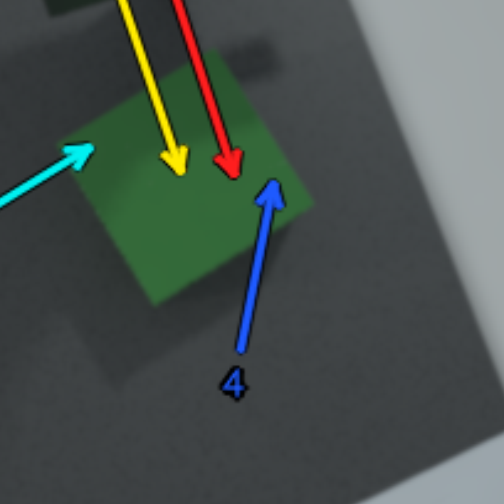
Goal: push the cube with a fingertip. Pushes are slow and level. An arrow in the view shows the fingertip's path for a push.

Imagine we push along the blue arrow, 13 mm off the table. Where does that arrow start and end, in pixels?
From (240, 349) to (273, 184)

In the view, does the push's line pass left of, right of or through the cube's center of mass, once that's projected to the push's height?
Right of it

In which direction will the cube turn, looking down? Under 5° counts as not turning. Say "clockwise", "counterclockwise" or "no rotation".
counterclockwise
